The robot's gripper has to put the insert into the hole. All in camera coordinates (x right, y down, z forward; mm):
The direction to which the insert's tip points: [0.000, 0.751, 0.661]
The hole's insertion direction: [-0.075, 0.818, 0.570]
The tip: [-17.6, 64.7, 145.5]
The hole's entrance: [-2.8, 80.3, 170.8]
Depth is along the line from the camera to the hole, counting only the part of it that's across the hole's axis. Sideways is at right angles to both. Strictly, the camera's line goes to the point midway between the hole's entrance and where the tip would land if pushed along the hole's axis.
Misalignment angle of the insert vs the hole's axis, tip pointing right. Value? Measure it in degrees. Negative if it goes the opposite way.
4
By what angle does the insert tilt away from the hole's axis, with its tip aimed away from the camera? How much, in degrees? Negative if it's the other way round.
7
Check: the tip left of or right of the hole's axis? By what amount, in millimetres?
Left, 16.7 mm
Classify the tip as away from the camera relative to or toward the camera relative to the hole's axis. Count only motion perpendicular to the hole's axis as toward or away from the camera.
Toward
